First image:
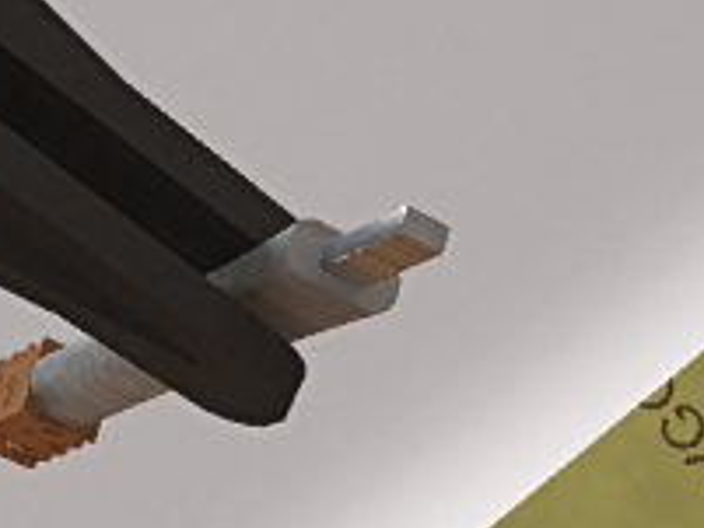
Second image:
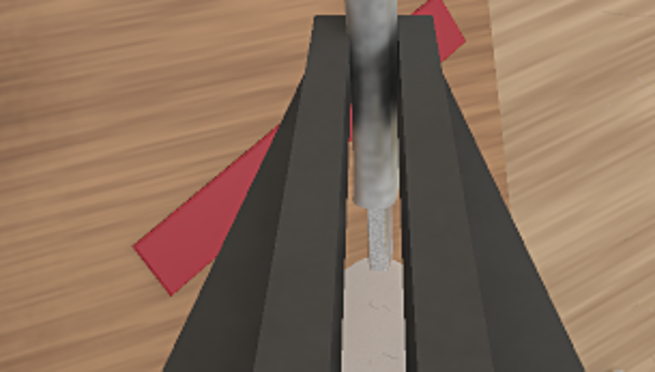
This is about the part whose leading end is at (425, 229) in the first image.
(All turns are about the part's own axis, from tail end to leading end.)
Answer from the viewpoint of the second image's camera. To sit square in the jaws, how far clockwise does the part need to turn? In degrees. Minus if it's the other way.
-9
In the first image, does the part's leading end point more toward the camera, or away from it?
toward
